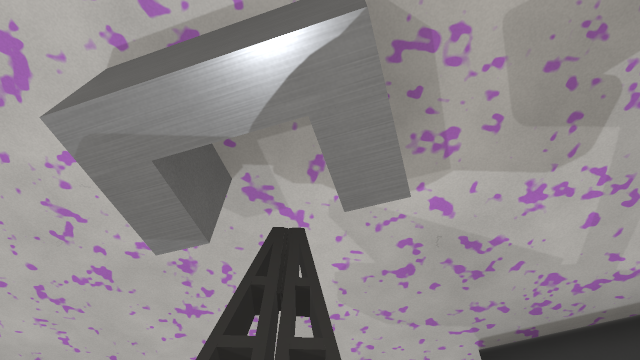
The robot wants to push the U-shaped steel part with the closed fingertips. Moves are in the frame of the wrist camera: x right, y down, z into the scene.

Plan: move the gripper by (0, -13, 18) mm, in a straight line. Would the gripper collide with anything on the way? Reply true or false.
false

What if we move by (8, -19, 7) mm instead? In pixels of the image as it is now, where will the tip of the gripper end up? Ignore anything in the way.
(314, 179)
